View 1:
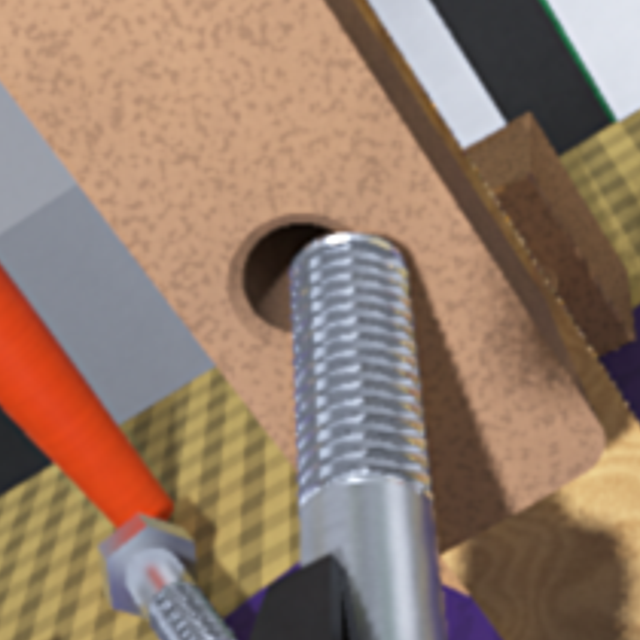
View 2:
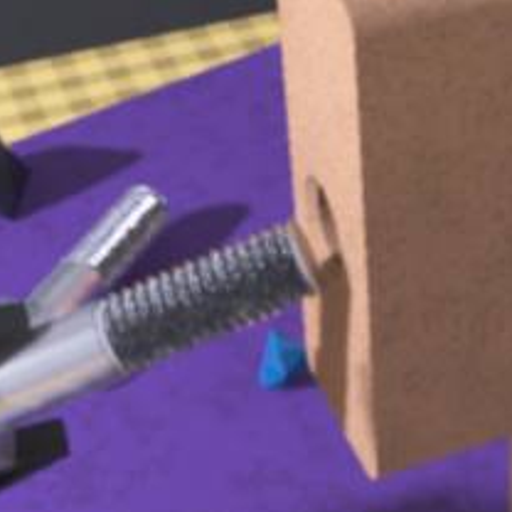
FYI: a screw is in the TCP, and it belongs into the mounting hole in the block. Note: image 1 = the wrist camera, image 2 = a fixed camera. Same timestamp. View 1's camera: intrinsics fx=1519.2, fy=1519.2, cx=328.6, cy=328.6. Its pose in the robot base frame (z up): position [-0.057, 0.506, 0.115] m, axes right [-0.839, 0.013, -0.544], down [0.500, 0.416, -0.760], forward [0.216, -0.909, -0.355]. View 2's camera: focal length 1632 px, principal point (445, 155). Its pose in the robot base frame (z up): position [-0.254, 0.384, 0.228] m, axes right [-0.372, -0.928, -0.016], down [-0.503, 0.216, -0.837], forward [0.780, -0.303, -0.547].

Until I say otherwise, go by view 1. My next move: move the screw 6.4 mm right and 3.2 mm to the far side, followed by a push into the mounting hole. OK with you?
No. That move goes the wrong way. Swing the screw's rear end 24° to the near side, pivoting on its tip. Shift the screw 6.4 mm left and 3.2 mm to the far side. Then push it straight in.
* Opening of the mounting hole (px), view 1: (302, 284)
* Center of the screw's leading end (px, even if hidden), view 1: (348, 272)
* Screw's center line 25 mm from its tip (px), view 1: (359, 418)
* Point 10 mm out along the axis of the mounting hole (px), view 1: (304, 312)
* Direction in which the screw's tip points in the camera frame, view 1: [-0.04, -0.74, 0.67]
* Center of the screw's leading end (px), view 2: (308, 255)
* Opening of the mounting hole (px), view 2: (322, 227)
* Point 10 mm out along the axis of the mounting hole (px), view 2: (271, 240)
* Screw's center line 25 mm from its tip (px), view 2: (185, 307)
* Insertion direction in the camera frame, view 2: [0.92, -0.23, 0.33]
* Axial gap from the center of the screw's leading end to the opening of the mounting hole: 5.3 mm
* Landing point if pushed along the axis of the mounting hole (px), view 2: (335, 248)
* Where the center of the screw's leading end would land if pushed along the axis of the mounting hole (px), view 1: (346, 258)
